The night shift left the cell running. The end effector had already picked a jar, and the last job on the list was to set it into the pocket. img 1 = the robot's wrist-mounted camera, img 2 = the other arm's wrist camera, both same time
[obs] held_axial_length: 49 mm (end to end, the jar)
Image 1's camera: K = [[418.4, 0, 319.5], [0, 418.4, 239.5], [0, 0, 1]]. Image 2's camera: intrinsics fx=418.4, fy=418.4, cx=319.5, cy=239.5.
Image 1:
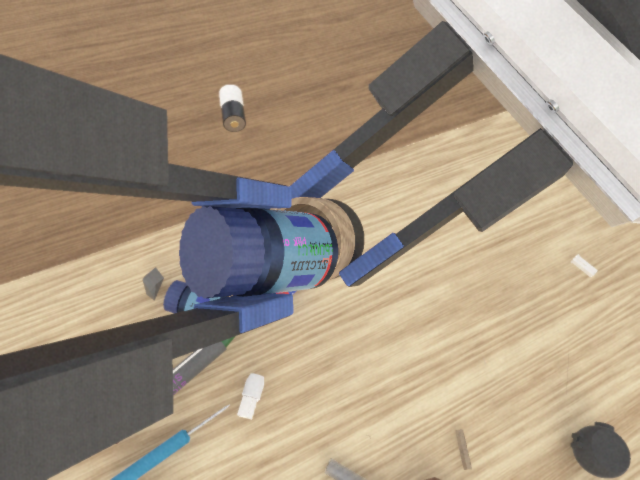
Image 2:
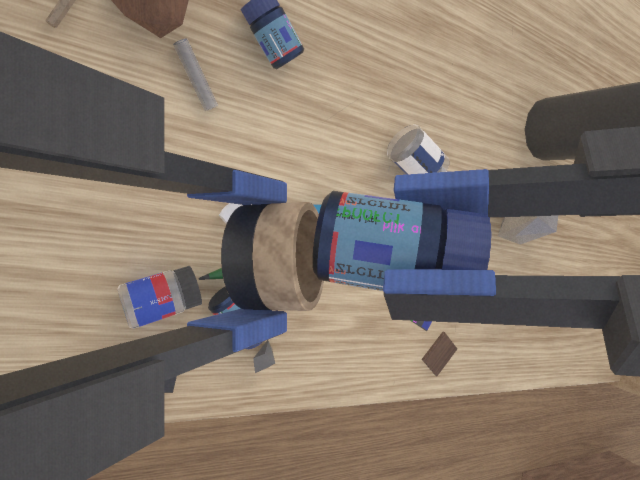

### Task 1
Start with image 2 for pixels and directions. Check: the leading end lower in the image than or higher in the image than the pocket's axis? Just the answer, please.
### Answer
Higher

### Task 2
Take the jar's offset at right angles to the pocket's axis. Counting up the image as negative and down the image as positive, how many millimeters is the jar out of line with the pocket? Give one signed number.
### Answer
-7 mm

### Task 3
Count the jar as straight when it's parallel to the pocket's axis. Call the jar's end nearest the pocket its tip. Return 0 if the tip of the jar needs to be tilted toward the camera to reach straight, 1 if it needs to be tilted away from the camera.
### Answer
1

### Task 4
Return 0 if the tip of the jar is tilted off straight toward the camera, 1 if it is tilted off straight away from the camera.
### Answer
0

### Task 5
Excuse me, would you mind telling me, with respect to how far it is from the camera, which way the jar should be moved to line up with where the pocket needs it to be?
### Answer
Farther from the camera

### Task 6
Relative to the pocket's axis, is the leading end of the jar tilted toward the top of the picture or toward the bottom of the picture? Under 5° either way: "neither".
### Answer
Up

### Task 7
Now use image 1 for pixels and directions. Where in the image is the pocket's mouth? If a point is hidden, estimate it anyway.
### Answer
[301, 241]

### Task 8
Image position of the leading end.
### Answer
[311, 250]

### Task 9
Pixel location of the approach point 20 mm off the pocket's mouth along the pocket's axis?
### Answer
[274, 245]

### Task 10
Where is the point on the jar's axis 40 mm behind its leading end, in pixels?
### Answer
[229, 251]

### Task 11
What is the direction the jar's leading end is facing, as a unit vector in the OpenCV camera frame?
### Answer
[0.64, 0.01, 0.77]

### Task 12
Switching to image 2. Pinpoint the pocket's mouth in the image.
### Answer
[311, 255]

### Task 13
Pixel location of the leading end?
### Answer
[321, 234]

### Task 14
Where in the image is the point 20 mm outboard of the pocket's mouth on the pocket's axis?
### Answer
[369, 255]

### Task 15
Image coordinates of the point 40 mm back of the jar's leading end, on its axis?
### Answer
[446, 254]

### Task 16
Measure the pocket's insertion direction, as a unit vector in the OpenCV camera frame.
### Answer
[-0.96, 0.03, 0.28]

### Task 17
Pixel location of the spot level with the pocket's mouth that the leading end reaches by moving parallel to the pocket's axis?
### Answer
[306, 235]

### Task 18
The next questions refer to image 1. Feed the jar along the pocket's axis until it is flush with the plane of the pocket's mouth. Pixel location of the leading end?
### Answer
[317, 249]
